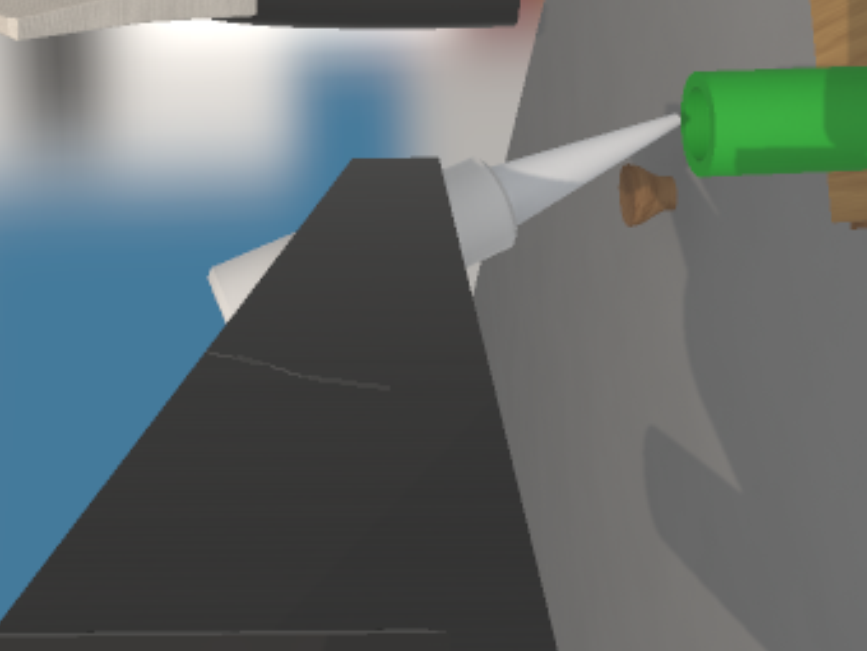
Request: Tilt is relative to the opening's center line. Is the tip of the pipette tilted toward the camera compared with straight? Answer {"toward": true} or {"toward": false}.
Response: {"toward": false}

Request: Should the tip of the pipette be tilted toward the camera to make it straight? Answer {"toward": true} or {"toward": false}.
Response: {"toward": true}

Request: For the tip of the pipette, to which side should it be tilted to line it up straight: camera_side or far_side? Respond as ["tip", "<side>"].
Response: ["tip", "camera_side"]

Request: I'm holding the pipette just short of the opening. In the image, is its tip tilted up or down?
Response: Up

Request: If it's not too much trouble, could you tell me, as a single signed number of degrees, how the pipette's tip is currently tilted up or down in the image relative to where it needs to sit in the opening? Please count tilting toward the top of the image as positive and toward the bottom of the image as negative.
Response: +19°

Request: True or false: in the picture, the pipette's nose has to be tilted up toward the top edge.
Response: False

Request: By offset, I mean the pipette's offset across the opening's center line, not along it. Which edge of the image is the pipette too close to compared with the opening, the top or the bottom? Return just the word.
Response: top

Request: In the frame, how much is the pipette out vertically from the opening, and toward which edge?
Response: 1.0 mm, toward the top edge

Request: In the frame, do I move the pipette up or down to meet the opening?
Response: down
